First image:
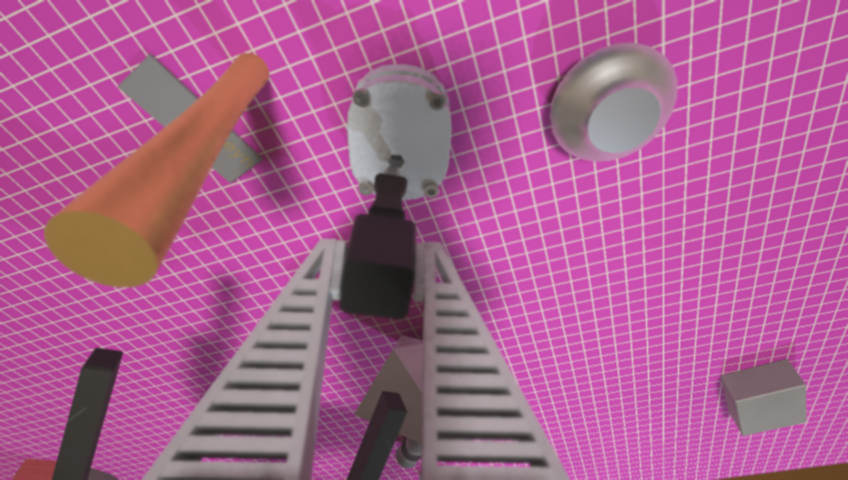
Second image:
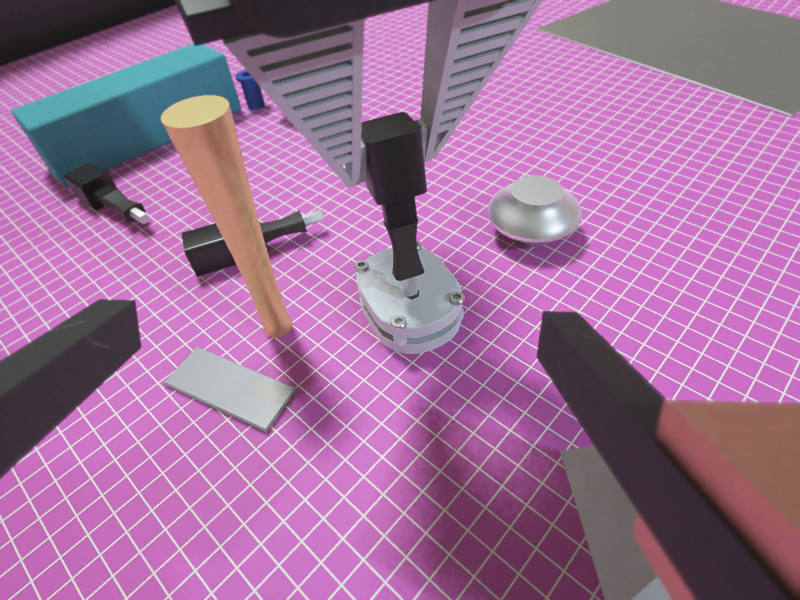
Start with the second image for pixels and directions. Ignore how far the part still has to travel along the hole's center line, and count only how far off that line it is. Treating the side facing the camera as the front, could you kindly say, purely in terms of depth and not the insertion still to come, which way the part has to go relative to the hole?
Toward the back
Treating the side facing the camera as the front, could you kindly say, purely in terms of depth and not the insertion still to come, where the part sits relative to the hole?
In front of it
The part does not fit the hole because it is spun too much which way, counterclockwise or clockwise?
clockwise
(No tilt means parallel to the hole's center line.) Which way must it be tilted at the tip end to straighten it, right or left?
left
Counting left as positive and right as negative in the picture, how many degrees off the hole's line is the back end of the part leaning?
3°
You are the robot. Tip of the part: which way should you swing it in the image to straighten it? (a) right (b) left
b
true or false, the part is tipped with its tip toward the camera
true
